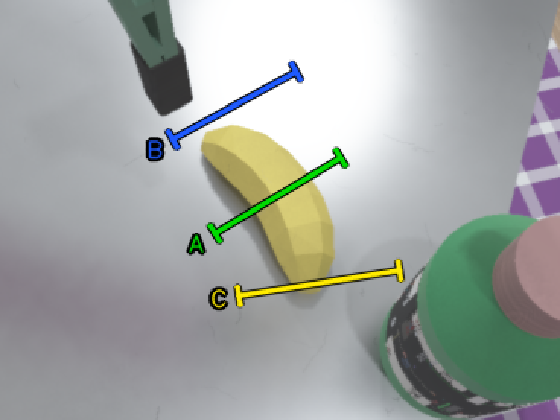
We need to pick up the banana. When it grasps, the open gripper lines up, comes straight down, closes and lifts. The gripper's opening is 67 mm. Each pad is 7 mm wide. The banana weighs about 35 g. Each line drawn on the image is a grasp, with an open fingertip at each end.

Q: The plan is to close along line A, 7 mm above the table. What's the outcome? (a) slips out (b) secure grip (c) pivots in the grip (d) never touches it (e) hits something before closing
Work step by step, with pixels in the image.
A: Open fingertips: (215, 233) and (340, 157)
Way in: clear.
The fingers overlap it by 18 mm from their tips.
Width at the pads: 29 mm
Once gripped, the pads press on it head-on.
Weight: about 35 g
Center of mass: (274, 193), 3 mm horizontally from the middle of where it's gripped
The pads can hold that.
Answer: b
